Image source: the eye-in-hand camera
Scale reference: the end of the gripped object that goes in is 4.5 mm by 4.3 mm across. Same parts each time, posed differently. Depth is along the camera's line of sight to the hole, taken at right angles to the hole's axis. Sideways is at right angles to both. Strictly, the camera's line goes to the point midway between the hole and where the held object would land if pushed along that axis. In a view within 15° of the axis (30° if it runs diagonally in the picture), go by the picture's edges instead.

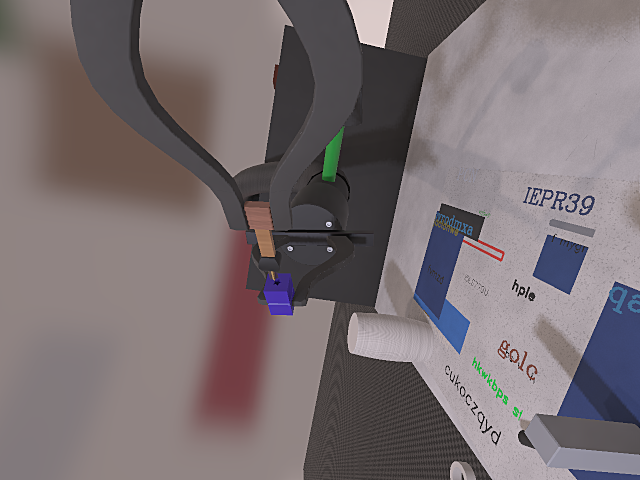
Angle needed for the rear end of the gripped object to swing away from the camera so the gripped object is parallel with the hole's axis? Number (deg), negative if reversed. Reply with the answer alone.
+9
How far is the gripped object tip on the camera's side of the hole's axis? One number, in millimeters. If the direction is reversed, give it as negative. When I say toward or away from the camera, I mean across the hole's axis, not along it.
0

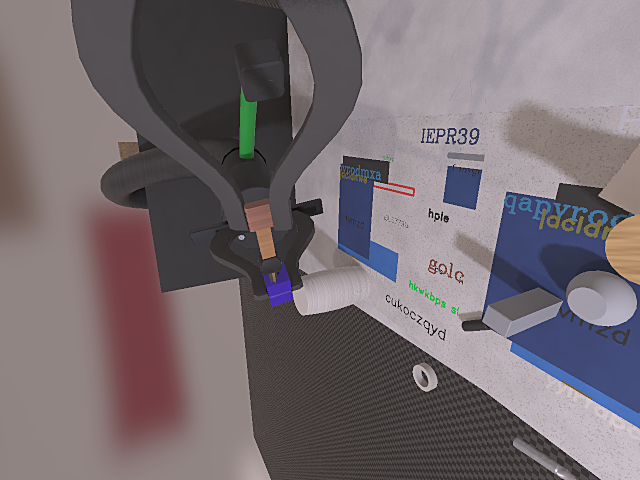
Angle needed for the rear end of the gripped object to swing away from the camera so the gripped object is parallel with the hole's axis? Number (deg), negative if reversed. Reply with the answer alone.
-2
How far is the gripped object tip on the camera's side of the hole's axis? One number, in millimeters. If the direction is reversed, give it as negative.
+3

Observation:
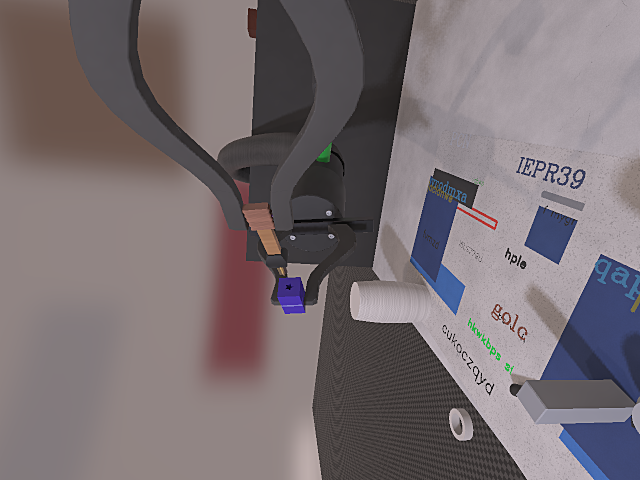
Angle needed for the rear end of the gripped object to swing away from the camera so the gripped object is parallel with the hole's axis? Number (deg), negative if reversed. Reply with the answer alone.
+3
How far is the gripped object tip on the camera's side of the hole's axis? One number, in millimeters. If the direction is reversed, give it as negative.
0
